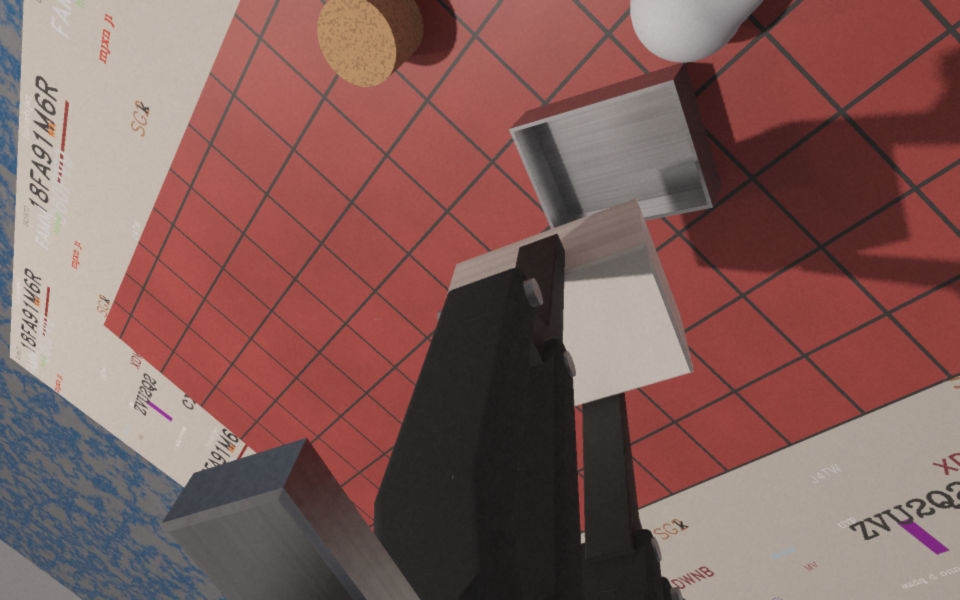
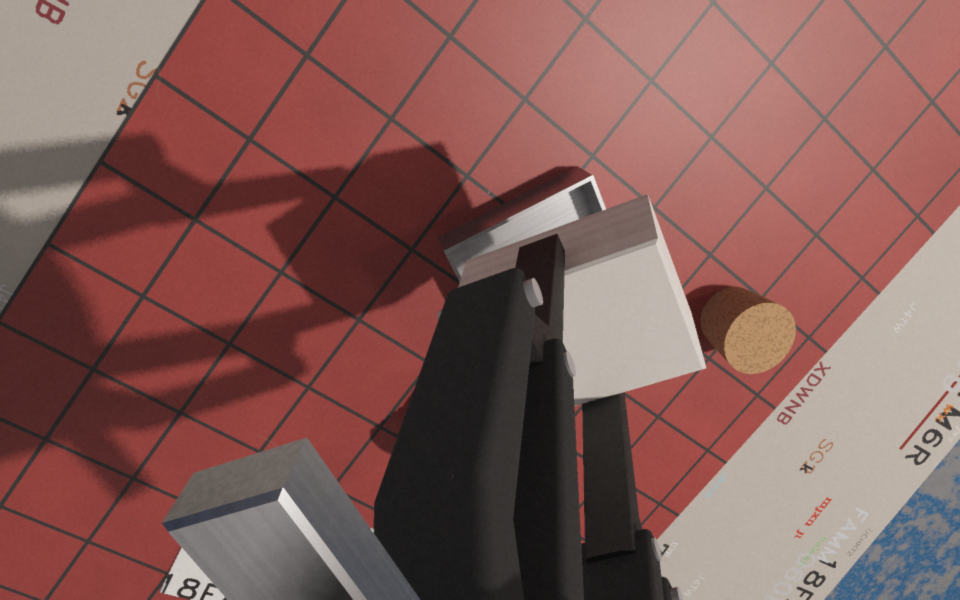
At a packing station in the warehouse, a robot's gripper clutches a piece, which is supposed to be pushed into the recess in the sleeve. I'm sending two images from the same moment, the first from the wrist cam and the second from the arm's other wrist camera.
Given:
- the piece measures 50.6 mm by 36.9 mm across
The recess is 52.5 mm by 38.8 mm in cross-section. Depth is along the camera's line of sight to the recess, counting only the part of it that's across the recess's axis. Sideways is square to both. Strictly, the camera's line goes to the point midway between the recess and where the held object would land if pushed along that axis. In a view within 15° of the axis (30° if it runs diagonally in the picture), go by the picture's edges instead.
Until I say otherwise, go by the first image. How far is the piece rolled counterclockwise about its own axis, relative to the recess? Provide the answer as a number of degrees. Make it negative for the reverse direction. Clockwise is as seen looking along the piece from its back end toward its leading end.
1

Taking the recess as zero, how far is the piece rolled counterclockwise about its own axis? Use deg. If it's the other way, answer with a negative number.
1

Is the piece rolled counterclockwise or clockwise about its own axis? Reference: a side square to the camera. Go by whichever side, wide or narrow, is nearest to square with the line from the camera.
Counterclockwise

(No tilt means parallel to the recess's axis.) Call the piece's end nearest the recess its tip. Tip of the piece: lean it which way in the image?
Right

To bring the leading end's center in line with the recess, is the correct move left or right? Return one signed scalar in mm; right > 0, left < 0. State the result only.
-8.8

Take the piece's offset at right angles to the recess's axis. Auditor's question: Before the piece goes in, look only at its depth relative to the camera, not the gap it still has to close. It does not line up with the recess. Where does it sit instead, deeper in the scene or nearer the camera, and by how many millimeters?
Deeper in the scene, 8.8 mm

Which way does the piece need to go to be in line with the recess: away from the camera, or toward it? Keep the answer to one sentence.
It needs to go toward the camera.

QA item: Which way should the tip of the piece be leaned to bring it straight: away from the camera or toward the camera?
The tip should be leaned 15° toward the camera.

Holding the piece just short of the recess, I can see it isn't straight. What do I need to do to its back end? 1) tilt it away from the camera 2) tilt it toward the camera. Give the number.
1
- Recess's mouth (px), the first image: (608, 167)
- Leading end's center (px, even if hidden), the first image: (568, 288)
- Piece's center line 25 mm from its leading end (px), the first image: (568, 337)
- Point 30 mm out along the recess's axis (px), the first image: (578, 212)
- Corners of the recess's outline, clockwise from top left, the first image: (513, 131), (670, 85), (707, 204), (557, 234)
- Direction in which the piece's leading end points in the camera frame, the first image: [0.10, -0.50, 0.86]
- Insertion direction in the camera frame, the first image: [0.40, -0.57, 0.72]
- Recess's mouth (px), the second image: (541, 265)
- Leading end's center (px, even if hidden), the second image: (578, 285)
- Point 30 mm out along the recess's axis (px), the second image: (569, 296)
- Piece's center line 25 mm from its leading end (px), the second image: (579, 333)
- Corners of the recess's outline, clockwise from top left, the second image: (448, 252), (590, 180), (628, 277), (495, 345)
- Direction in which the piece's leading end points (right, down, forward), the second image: [0.10, -0.50, 0.86]
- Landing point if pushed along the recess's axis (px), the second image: (529, 233)
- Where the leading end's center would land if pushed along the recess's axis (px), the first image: (619, 202)

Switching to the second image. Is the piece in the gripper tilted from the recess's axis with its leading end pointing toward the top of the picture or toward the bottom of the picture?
Up

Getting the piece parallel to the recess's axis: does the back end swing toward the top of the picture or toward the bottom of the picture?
Up
